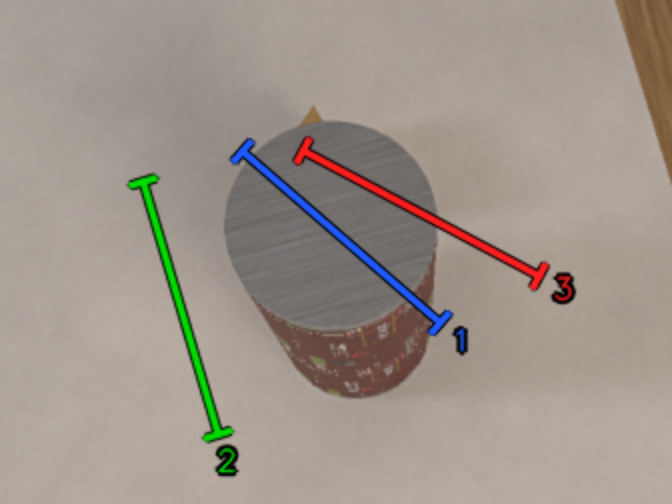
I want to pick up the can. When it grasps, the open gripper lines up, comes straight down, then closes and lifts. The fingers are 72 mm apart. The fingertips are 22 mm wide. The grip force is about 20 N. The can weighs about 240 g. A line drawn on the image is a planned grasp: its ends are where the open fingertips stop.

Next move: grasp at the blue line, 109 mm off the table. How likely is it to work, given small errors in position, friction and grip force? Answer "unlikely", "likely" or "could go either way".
likely
